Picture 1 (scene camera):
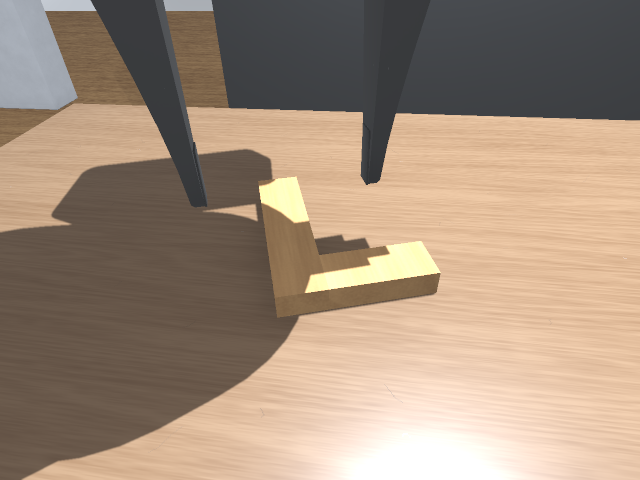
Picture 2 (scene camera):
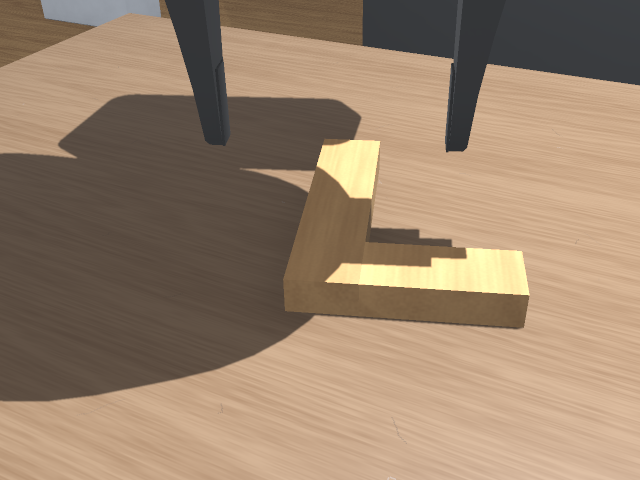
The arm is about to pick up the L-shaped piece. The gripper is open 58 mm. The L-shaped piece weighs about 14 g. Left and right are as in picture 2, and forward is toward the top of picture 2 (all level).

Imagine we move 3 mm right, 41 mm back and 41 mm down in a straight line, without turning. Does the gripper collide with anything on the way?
Yes.
